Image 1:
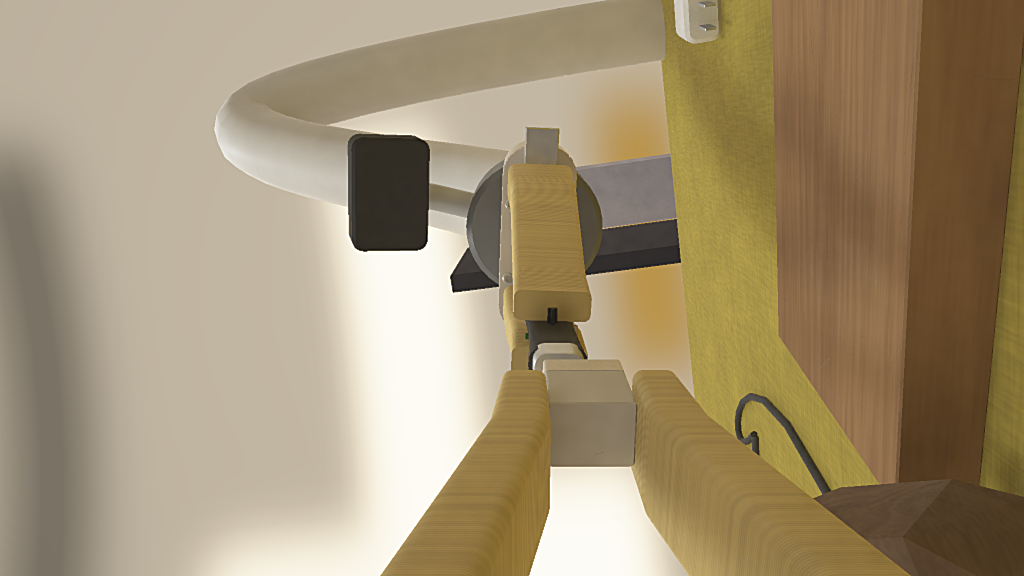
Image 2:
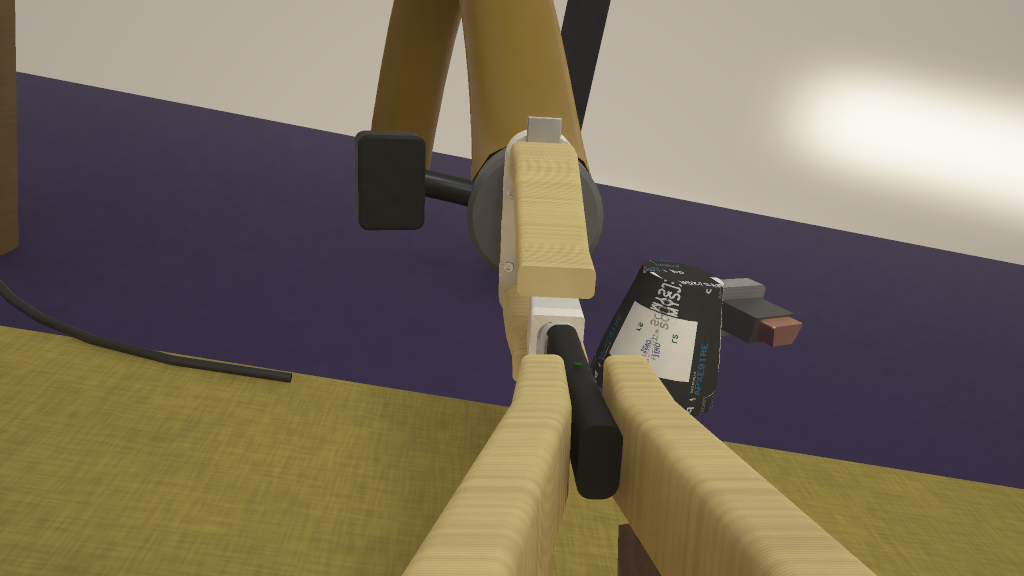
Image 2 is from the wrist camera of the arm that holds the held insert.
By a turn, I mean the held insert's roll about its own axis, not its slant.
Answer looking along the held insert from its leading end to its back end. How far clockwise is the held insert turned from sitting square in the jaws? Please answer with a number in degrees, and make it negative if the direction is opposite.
-2
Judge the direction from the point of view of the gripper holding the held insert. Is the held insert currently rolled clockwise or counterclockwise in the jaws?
Clockwise
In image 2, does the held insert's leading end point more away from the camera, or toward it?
Away
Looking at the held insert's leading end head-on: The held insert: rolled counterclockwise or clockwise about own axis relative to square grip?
Counterclockwise
